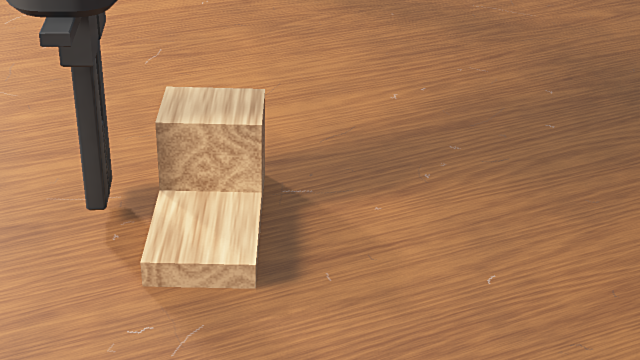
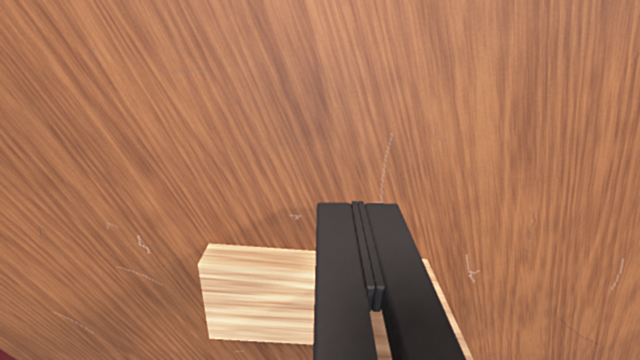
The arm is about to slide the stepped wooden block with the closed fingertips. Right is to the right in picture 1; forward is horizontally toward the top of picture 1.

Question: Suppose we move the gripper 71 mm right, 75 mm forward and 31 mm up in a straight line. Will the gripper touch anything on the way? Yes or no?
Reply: Yes
